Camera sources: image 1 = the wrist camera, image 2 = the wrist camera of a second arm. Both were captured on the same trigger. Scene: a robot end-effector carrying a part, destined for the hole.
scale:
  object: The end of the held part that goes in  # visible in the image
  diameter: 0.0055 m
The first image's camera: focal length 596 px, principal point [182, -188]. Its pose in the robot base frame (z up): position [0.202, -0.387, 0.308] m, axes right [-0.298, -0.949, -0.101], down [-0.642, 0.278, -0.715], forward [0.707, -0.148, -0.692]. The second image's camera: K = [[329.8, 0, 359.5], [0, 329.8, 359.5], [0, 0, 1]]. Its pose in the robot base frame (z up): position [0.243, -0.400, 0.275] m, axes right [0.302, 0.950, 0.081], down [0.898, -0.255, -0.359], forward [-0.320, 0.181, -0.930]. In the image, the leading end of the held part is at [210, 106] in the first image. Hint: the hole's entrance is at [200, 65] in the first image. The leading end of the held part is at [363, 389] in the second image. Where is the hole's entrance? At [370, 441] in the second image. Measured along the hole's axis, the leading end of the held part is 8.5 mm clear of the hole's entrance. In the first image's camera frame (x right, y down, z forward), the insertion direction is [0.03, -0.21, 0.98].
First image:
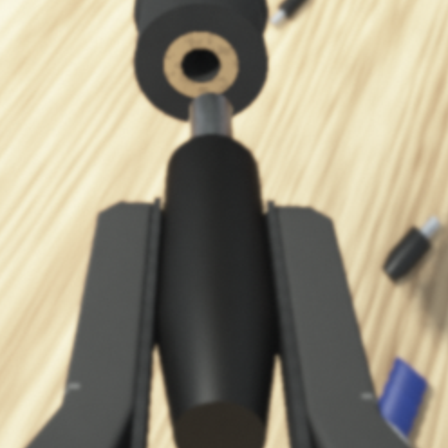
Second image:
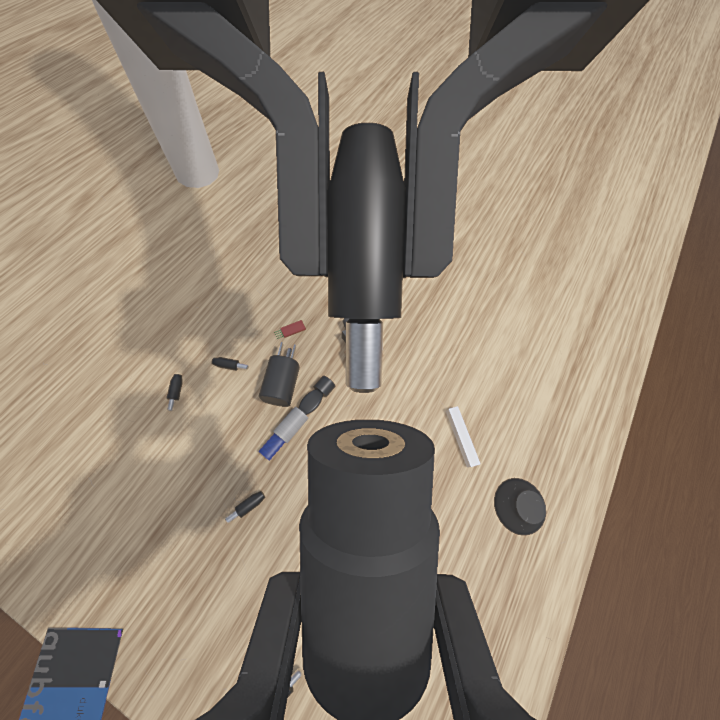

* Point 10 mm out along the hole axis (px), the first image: [201, 114]
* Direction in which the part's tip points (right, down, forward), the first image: [0.03, -0.21, 0.98]
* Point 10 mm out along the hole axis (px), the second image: [371, 380]
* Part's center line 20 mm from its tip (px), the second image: [365, 252]
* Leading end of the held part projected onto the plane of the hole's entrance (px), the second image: [362, 441]
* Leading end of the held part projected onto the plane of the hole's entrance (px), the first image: [209, 65]
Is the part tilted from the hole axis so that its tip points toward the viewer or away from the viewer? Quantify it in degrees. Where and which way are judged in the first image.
0°
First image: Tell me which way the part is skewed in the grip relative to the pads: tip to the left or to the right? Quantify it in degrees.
0°
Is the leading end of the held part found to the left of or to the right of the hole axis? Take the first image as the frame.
Right
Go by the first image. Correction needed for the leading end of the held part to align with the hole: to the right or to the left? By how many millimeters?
Left, 1.2 mm
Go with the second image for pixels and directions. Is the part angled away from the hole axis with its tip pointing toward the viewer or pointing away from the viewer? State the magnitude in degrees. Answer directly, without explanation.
0°
